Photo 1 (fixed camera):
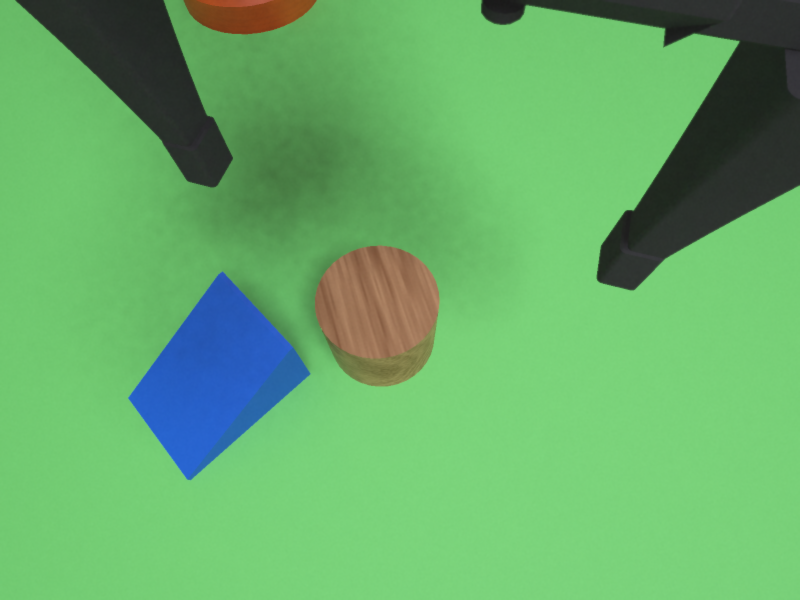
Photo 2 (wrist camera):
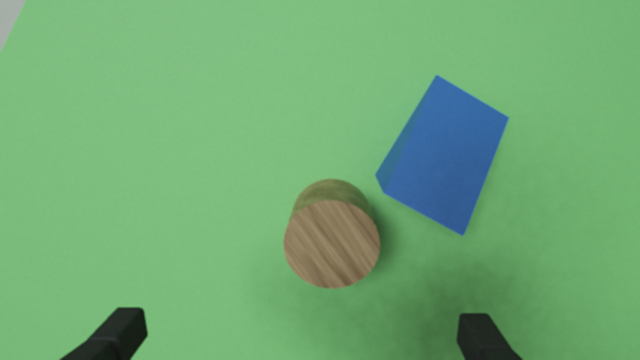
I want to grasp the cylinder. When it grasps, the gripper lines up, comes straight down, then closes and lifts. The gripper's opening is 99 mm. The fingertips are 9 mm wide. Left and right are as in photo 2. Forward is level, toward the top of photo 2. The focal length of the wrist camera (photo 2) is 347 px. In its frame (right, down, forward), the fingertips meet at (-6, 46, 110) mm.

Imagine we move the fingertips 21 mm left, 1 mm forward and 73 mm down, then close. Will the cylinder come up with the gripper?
No.

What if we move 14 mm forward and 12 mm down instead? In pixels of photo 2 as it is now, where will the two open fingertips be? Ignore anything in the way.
(159, 264) and (449, 268)

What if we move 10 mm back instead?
(151, 348) and (453, 354)

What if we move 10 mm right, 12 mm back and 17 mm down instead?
(199, 320) and (463, 325)

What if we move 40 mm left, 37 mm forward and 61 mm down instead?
(118, 165) and (330, 166)
